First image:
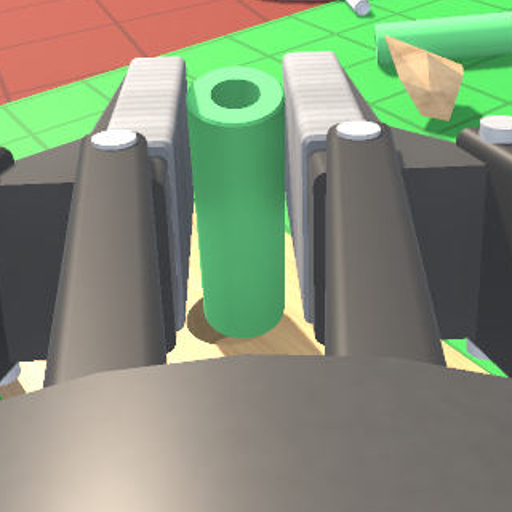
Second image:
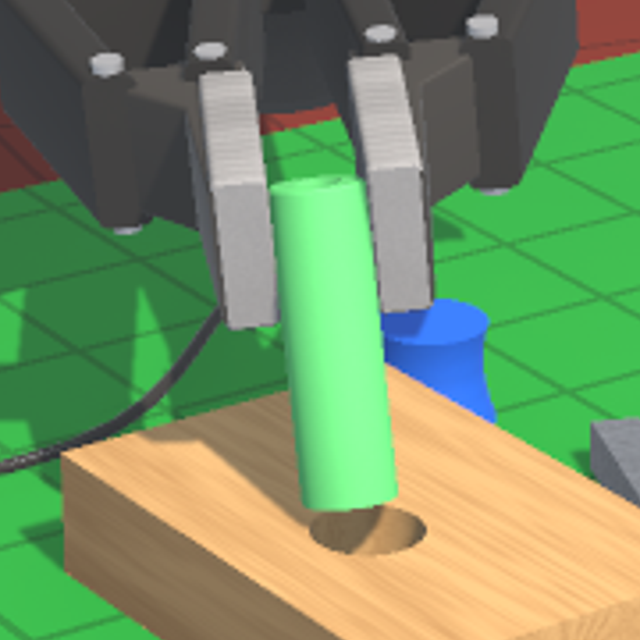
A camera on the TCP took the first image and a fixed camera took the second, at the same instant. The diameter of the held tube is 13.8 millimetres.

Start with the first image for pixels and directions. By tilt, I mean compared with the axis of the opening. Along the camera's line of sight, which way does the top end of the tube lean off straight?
Toward the camera
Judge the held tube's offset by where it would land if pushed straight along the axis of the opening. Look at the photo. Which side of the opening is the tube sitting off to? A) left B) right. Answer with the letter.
B
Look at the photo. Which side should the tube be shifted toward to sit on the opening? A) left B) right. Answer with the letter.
A
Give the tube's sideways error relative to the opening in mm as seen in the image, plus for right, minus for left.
+2.1 mm
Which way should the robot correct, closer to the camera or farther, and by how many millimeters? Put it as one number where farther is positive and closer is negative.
+3.0 mm
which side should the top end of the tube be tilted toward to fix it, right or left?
left
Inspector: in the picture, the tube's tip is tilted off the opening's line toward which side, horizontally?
Left
